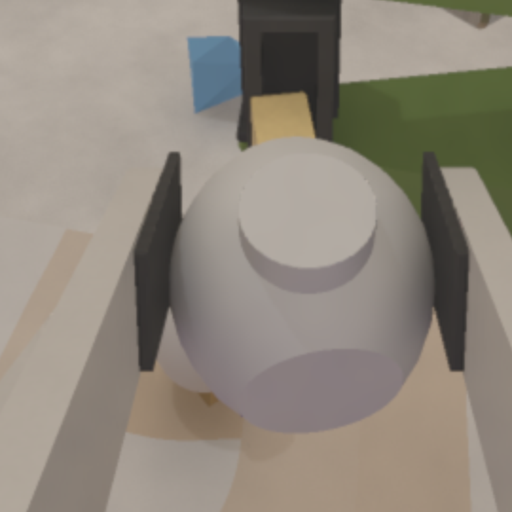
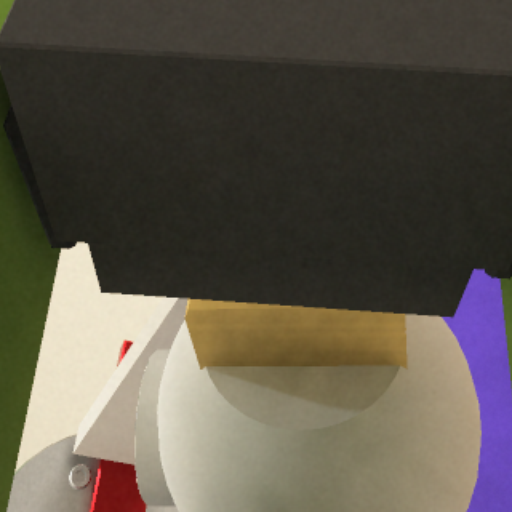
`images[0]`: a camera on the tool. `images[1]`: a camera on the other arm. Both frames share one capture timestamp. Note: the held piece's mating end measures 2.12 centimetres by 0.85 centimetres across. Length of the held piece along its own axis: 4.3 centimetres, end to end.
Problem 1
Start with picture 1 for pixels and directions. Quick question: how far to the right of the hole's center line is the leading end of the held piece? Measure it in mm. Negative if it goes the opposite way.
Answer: -1.7

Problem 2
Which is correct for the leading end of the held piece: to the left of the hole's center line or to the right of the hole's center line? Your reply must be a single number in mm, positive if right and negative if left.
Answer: -1.7

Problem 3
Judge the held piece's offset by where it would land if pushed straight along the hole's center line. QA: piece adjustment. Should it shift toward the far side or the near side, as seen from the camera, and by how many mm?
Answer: Near side, 1.7 mm

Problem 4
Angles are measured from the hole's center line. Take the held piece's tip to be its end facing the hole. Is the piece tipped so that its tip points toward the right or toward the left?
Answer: Its tip points toward the left.

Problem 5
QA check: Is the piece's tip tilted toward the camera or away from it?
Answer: The tip is tilted 9° toward the camera.

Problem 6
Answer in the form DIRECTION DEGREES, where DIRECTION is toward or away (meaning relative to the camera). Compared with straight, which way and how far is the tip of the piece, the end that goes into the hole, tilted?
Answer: toward 9

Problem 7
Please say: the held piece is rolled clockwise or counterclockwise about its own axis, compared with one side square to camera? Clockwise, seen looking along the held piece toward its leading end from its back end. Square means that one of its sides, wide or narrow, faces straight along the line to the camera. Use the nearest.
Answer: clockwise

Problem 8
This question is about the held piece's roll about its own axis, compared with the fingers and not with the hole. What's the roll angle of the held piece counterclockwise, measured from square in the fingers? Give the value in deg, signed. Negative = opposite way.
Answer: -1
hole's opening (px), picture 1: (289, 86)
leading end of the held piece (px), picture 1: (277, 137)
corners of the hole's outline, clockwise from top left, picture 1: (259, 32), (317, 32), (316, 136), (262, 136)
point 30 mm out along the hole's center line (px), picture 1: (286, 213)
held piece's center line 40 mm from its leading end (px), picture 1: (318, 373)
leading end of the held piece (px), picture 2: (293, 272)
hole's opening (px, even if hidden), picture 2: (279, 223)
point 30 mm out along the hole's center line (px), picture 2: (270, 366)
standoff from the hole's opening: 11.5 mm
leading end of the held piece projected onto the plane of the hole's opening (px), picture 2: (298, 207)
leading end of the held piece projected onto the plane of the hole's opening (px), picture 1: (279, 94)

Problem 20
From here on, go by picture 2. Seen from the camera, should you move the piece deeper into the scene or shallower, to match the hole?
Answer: Shallower

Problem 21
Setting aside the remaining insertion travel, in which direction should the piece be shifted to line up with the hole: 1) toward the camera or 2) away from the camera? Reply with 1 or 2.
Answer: 1
